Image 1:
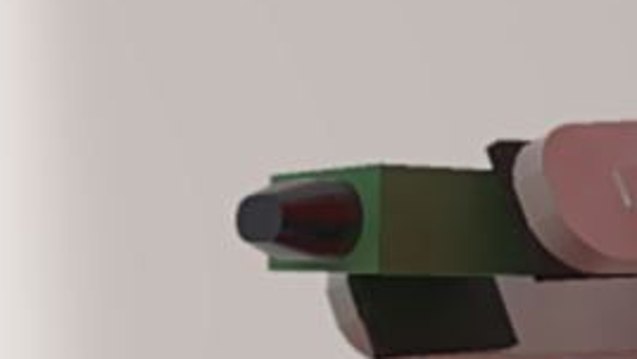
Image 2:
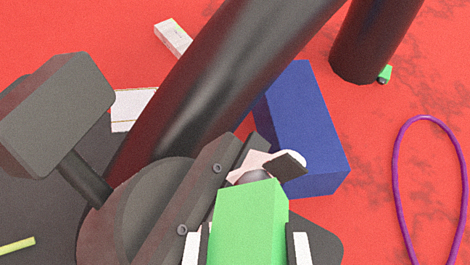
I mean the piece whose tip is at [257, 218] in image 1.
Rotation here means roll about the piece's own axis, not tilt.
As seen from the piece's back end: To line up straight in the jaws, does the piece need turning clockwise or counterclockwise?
Clockwise
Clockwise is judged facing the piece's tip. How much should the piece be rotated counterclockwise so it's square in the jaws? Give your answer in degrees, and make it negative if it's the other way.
23
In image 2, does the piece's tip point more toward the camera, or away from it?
Away
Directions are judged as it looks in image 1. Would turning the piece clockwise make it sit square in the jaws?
No
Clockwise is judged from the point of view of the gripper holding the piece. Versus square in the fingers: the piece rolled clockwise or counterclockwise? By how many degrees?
23 degrees counterclockwise
